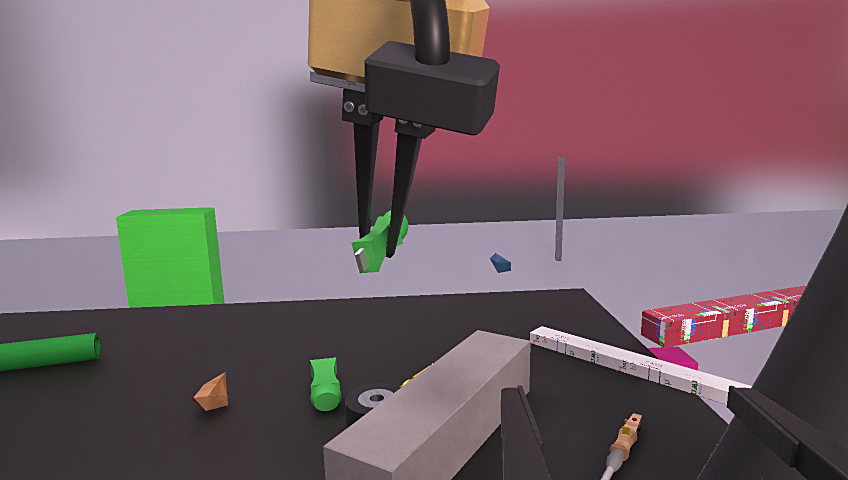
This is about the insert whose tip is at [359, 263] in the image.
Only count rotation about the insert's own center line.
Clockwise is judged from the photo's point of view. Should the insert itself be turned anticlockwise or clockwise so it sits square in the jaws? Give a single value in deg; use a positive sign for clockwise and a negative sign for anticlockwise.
+21

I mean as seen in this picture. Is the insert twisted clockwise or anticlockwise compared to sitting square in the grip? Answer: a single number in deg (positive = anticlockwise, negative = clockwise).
+21

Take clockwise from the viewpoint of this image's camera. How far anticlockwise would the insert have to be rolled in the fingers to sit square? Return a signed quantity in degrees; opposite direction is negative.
-21

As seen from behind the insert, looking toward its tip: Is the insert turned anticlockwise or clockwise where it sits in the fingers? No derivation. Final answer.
clockwise
